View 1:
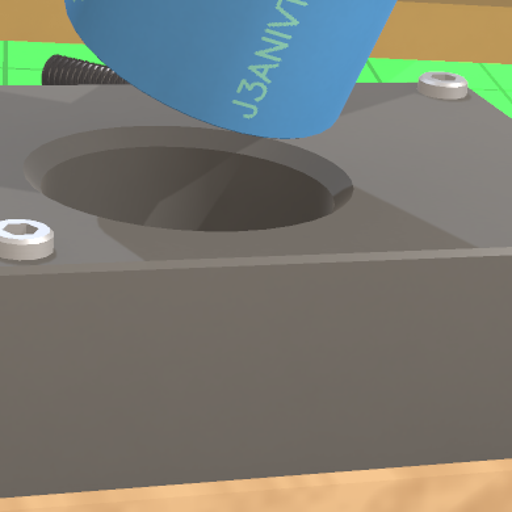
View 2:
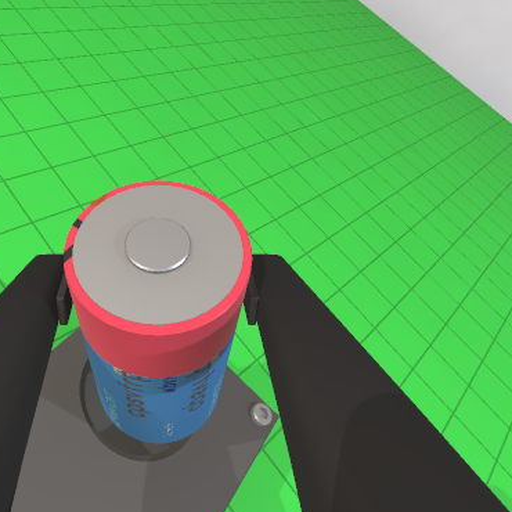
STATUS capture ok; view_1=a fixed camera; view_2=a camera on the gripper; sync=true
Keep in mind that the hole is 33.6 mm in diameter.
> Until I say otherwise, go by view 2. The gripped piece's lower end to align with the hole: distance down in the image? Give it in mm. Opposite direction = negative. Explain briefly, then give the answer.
Tip at x=159, y=378, hole at x=142, y=391
Gap along the axis ≈ 13.8 mm
Pushed straight in, it lands at x=141, y=396
Its miss has a component of 4.7 px down in the image
Scale that way ≈ 3.41 px/mm
Offset = 4.7 / 3.41 = 1.4 mm
Final answer: -1.4

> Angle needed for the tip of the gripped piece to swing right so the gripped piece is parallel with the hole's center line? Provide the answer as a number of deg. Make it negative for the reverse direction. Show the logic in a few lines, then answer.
Tip at x=159, y=378
50 mm back along its center line: x=158, y=280
If it were straight, that would be at x=251, y=285
The difference has a component of 87.9 px left
At about 4.71 px/mm, that's 87.9 / 4.71 = 18.7 mm
Its back end leans asin(18.7 / 50) = 22° that way, so its tip points right
Final answer: -22
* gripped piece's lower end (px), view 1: x=204, y=52
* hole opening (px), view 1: x=189, y=174
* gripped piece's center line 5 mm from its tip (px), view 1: x=221, y=14
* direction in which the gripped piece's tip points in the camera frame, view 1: [-0.40, 0.72, 0.56]
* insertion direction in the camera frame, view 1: [-0.08, 0.89, 0.45]
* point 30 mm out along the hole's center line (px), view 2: x=183, y=349
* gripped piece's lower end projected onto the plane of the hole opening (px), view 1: x=197, y=172
